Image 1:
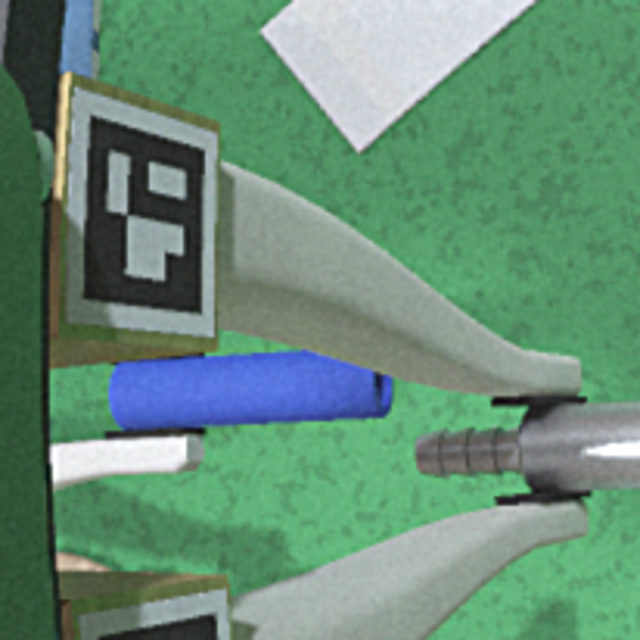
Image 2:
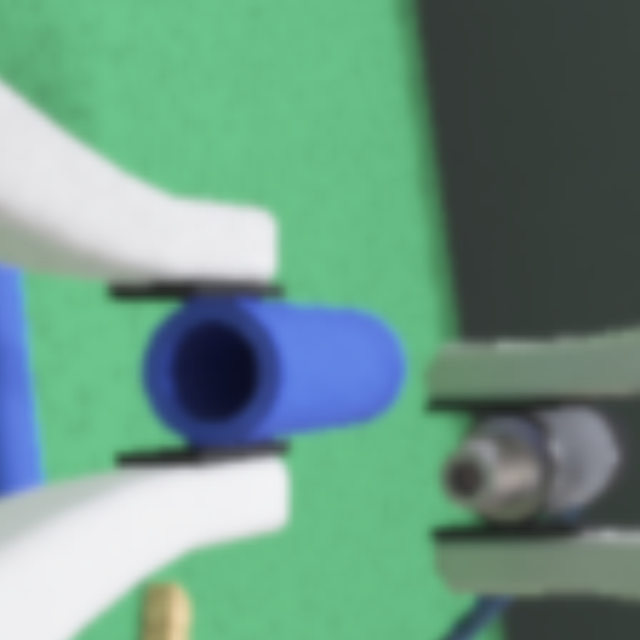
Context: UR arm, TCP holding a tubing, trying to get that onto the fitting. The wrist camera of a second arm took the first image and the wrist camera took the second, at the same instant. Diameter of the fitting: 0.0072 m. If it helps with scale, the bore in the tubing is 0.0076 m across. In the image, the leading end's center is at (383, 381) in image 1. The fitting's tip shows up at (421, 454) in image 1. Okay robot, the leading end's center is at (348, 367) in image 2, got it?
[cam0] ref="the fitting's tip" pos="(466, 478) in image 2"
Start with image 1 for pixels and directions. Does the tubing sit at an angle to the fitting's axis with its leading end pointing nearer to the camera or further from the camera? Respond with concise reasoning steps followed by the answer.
Leading end at (383, 381)
30 mm back along its center line: (207, 391)
If it were straight, that would be at (215, 392)
The difference has a component of 8.3 px nearer to the camera
At about 3.16 px/mm, that's 8.3 / 3.16 = 2.6 mm
Its tail end leans asin(2.6 / 30) = 5° that way, so its leading end points further from the camera
Answer: further

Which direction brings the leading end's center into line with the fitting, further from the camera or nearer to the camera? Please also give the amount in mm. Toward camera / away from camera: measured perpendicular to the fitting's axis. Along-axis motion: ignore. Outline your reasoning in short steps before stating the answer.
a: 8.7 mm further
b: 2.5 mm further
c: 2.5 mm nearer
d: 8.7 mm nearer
Image 1: leading end at (383, 381), fitting at (421, 454)
Image 2: leading end at (348, 367), fitting at (466, 478)
Let g be the gap along the axis, d the offset away from image 1's camera, and s the offset downward in image 1
s ≈ -10.8 mm
In image 1 it looks 5.4 mm out along the axis: 0.93 g - 0.36 d - 0.01 s = 5.4
In image 2 it looks 8.2 mm out along the axis: 0.26 g + 0.94 d + 0.22 s = 8.2
Solving: g = 9.1 mm, d = 8.7 mm
Answer: d

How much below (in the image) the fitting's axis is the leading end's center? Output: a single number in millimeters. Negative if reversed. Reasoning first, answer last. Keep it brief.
Leading end at (383, 381), fitting at (421, 454)
Gap along the axis ≈ 9.0 mm
Pushed straight on, it lands at (438, 378)
Its miss has a component of 75.4 px toward the top of the picture
Scale that way ≈ 6.95 px/mm
Offset = 75.4 / 6.95 = 10.8 mm
Answer: -10.8
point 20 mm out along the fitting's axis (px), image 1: (297, 460)
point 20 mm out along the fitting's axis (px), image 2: (408, 492)
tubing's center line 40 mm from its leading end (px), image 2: (231, 371)
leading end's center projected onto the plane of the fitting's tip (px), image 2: (377, 366)
